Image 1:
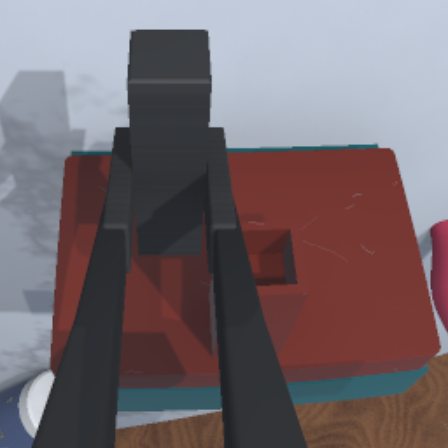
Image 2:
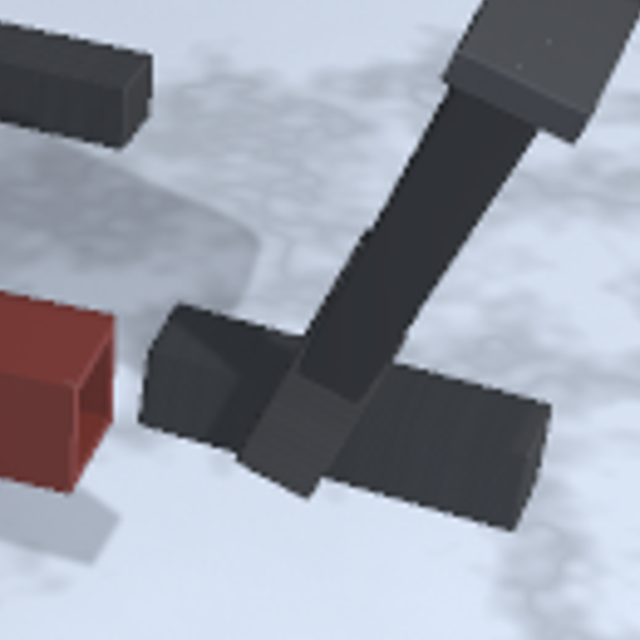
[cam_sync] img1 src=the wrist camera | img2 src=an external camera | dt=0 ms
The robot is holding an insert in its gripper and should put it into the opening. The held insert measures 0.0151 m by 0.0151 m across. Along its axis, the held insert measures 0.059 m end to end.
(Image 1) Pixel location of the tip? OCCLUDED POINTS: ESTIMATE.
(169, 231)

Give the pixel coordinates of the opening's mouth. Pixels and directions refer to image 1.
(262, 257)

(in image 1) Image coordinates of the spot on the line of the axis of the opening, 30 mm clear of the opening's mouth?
(279, 194)

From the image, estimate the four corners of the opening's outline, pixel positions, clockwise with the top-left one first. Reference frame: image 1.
(229, 231), (290, 228), (297, 284), (233, 287)

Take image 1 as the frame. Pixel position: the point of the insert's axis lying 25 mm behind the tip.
(169, 169)

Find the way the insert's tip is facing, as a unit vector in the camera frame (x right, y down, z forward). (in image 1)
[0.00, 0.71, 0.70]

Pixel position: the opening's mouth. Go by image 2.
(93, 404)

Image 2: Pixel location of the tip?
(155, 363)

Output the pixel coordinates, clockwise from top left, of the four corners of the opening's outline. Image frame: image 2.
(110, 336), (108, 417), (76, 472), (78, 391)

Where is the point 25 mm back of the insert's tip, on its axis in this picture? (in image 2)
(312, 406)

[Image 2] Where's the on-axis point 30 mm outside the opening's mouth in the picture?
(286, 447)

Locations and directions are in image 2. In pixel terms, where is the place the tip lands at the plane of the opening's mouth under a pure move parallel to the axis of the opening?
(138, 359)

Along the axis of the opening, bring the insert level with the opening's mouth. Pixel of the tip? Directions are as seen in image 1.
(169, 236)

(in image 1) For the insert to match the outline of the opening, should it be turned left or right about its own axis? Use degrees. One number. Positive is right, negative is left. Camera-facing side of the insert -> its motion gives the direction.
1

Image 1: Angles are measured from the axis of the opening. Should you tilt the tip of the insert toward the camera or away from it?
away

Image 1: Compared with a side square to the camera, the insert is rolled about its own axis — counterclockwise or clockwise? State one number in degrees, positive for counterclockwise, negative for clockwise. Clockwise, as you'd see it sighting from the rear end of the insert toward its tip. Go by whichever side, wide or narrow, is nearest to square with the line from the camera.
0

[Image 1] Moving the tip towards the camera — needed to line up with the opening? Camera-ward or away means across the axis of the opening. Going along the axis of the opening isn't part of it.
yes

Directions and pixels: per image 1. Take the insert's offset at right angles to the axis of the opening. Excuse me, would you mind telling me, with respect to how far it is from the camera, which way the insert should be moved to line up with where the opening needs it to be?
Nearer the camera
